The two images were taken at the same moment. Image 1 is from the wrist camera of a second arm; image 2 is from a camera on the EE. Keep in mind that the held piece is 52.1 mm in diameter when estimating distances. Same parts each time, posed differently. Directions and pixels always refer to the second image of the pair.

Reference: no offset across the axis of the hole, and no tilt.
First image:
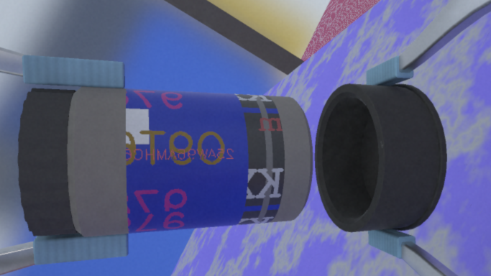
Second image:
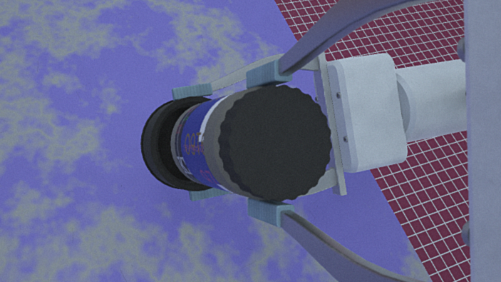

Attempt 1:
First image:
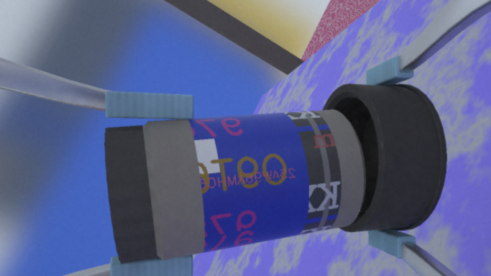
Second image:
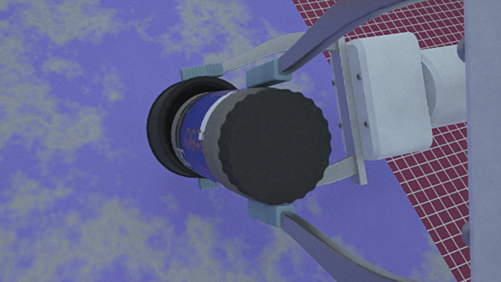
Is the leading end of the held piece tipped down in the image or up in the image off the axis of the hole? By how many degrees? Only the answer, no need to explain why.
5.2 degrees up

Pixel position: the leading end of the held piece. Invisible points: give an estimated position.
[210, 133]

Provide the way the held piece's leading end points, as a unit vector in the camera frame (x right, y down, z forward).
[-0.31, -0.06, 0.95]

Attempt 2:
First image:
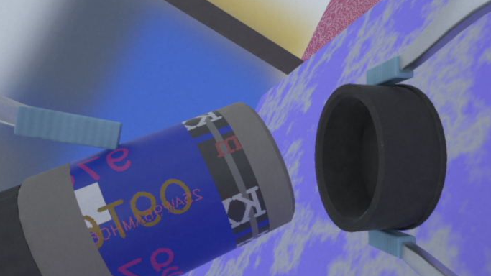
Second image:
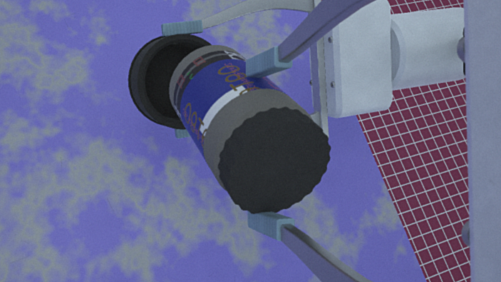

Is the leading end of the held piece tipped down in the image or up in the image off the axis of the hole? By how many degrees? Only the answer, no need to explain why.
21.3 degrees up

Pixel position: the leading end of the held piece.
[209, 85]

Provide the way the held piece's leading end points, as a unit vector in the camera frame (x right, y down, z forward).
[-0.32, -0.50, 0.80]

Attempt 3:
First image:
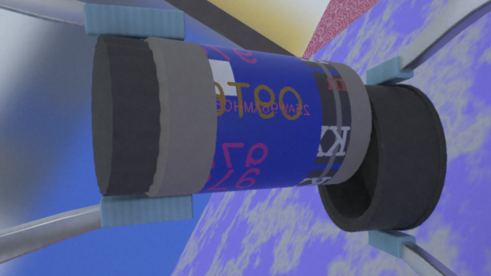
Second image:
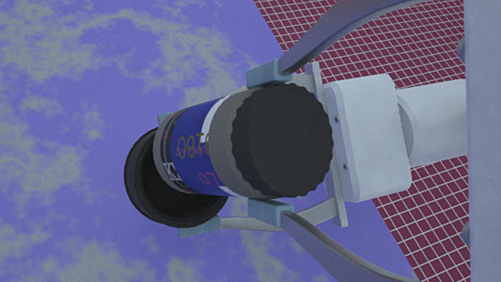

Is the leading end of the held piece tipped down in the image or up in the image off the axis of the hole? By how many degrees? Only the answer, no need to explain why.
1.4 degrees down

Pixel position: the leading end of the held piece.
[190, 150]

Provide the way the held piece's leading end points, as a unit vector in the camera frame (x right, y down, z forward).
[-0.51, 0.09, 0.86]
